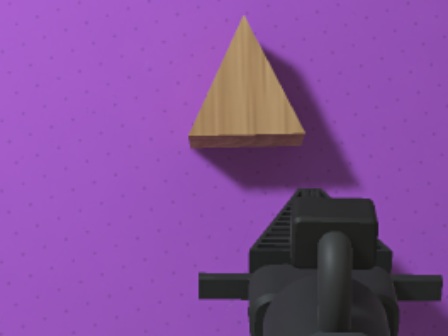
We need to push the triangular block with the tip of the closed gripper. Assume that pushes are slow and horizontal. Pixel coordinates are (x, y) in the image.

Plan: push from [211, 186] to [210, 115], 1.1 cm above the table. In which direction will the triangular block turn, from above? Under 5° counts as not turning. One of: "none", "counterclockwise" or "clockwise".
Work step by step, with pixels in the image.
In the image, it goes mostly up.
The center of mass is at [245, 101].
The push's line passes left of the center of mass.
Pushing up, left of the center of mass, turns it clockwise.
Answer: clockwise
